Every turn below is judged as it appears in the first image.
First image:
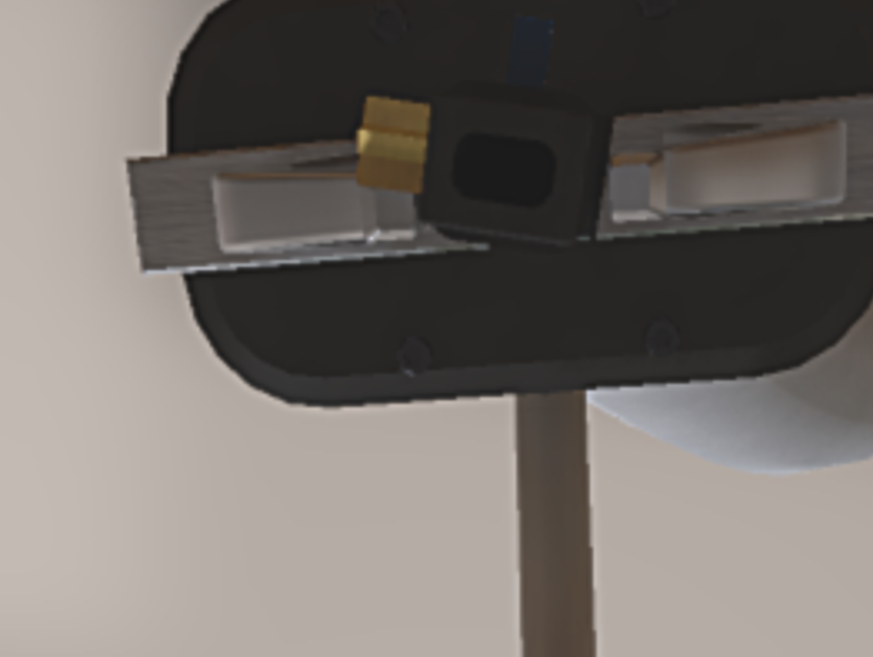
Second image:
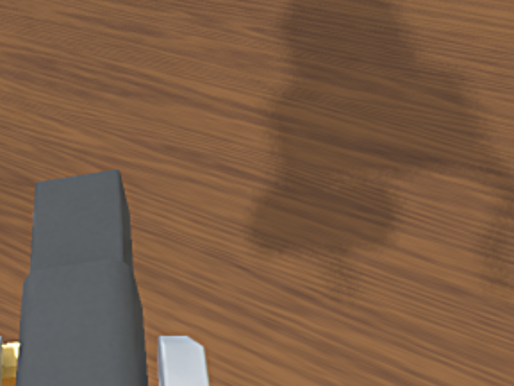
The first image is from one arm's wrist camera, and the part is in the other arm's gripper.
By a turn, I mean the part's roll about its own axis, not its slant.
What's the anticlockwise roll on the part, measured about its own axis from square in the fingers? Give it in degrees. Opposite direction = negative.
-12
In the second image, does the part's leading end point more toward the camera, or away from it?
away
